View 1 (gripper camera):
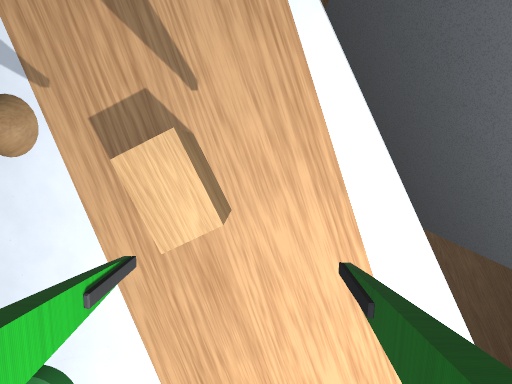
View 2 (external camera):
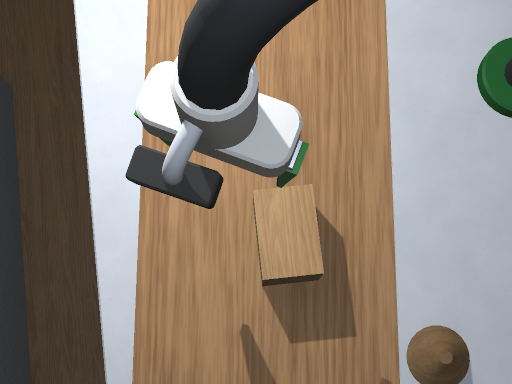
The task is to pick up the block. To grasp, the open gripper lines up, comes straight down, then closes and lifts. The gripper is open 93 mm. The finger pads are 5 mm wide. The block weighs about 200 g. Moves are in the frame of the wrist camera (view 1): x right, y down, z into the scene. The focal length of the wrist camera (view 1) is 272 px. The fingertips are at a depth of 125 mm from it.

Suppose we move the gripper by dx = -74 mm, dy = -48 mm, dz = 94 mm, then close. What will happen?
The fingers miss it, and close on air.

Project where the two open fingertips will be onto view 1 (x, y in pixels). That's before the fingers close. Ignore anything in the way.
[96, 172] and [210, 175]

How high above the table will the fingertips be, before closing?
69 mm

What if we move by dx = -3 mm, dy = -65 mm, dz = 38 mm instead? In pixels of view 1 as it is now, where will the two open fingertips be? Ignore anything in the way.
[160, 138] and [314, 141]

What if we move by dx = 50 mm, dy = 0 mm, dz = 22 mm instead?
[246, 251] and [420, 256]

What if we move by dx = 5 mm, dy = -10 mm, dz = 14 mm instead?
[158, 235] and [339, 240]

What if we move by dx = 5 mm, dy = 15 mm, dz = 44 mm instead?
[175, 267] and [324, 271]

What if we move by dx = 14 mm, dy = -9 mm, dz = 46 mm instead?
[190, 228] and [338, 233]

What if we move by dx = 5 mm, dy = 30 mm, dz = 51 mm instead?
[178, 286] and [322, 291]

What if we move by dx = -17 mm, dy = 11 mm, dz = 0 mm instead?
[100, 284] and [301, 291]

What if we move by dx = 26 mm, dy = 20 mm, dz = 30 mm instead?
[204, 282] and [367, 287]
